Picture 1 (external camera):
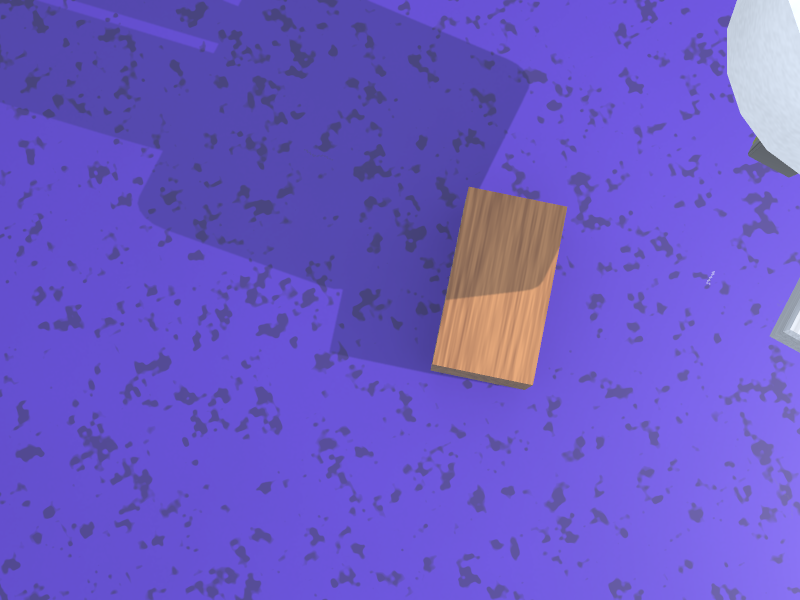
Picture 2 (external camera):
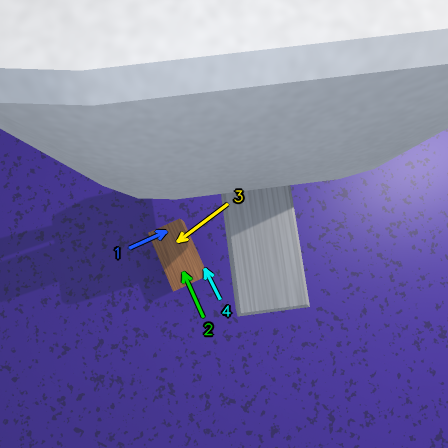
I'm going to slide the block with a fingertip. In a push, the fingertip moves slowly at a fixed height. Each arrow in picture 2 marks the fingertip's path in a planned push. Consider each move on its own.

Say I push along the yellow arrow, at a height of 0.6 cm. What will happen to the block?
It slides, and turns counterclockwise by about 25° (seen from above).

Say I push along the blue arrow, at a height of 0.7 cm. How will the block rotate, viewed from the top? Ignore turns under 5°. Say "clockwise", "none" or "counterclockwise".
clockwise
